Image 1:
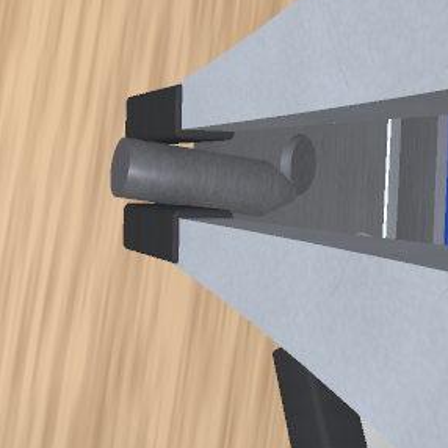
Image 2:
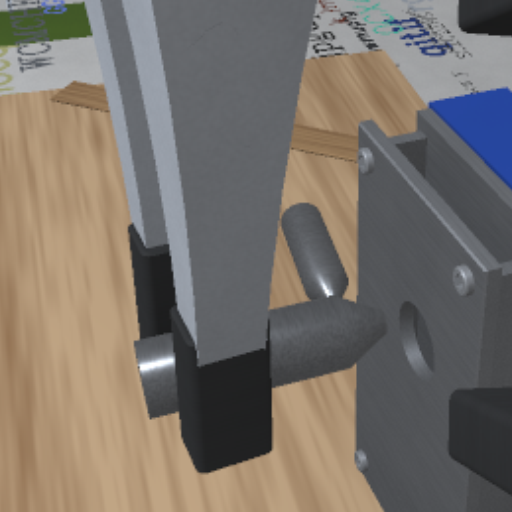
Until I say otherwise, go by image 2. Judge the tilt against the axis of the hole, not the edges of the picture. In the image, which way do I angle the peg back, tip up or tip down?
Tip up
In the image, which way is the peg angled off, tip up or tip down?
Tip down
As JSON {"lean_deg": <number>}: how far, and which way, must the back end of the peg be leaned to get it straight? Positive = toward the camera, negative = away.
{"lean_deg": 5}
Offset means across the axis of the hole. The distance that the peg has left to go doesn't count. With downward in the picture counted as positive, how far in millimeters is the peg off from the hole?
-4.9 mm
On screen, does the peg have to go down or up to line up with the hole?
Down
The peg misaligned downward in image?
No
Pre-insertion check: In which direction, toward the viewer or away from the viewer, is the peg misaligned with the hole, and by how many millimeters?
Toward the viewer, 14.4 mm
